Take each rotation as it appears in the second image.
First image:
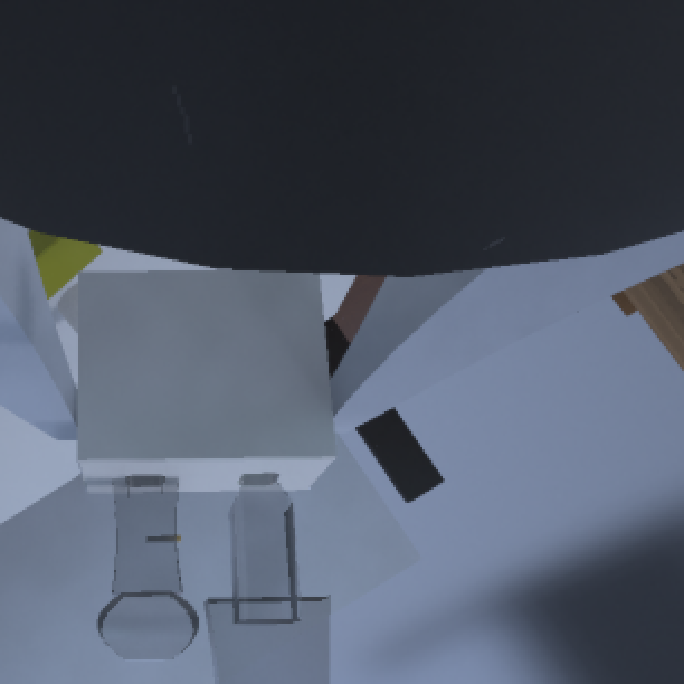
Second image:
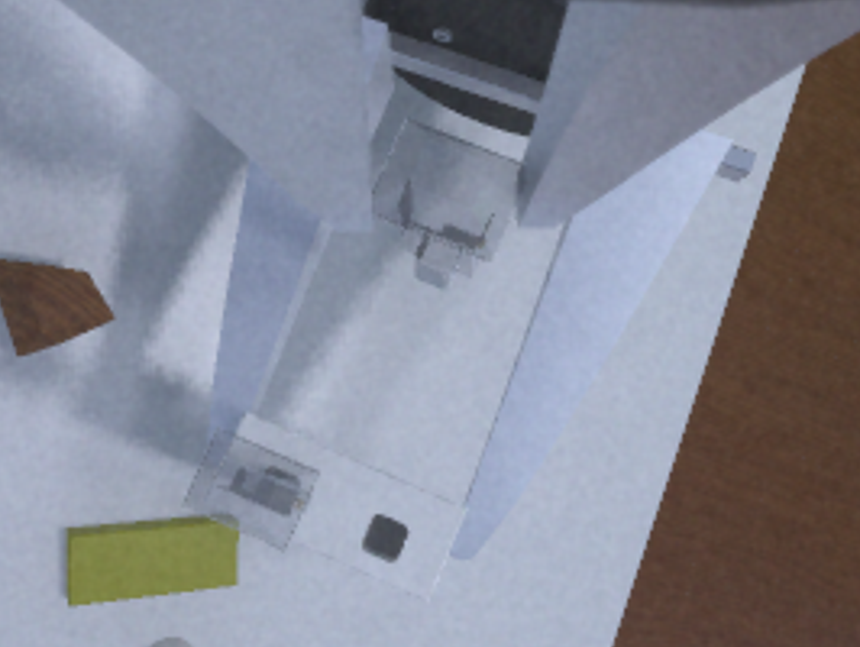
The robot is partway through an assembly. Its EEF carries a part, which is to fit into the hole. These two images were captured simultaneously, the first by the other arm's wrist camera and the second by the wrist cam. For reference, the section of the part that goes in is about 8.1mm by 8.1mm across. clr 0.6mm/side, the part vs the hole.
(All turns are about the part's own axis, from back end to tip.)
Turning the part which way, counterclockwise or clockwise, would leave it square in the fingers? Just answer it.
Counterclockwise
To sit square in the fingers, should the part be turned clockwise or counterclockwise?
Counterclockwise
